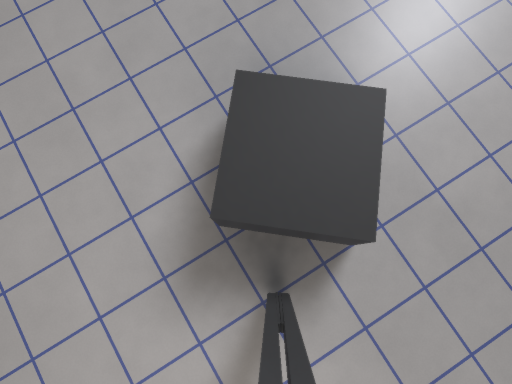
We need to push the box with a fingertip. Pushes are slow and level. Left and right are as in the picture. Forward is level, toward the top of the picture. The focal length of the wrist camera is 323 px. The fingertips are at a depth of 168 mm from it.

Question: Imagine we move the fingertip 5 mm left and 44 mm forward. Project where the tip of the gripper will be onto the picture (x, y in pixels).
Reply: (268, 213)

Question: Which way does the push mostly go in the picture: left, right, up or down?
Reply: up

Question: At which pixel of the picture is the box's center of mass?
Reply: (297, 162)

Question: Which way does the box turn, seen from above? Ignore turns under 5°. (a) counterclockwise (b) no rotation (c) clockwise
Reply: c

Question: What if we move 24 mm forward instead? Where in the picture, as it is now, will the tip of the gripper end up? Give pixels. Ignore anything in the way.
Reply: (277, 249)

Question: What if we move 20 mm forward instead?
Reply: (277, 257)
